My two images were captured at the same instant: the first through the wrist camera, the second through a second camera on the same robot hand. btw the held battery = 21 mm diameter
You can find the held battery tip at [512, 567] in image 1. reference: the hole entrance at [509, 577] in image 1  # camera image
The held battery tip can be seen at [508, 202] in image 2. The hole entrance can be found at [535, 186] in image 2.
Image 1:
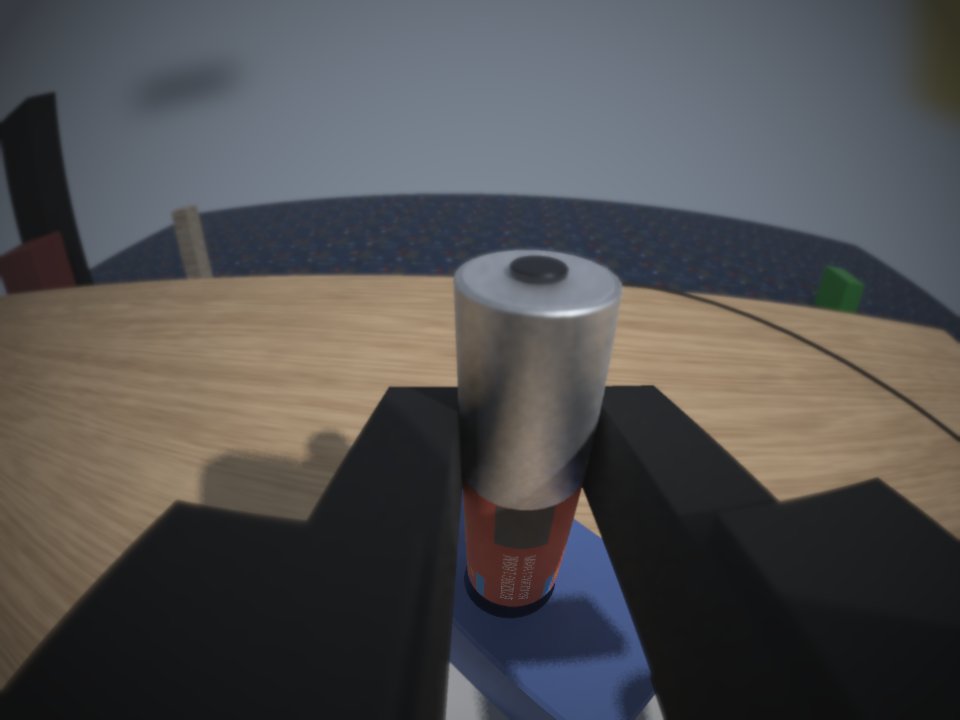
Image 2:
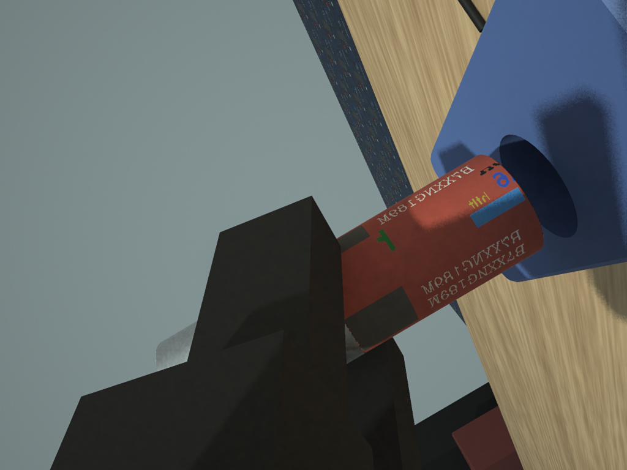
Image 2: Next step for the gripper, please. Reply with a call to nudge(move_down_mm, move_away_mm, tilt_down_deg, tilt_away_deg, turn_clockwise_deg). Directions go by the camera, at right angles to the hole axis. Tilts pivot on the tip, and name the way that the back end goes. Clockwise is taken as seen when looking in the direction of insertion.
nudge(0.1, 0.4, 0, 0, 0)
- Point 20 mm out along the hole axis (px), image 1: [514, 534]
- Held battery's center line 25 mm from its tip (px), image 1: [519, 504]
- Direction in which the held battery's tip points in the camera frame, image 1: [0.00, 0.84, 0.54]
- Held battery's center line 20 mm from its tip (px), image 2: [415, 256]
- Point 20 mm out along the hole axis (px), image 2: [443, 241]
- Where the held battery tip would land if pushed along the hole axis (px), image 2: [536, 185]
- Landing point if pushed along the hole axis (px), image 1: [511, 578]
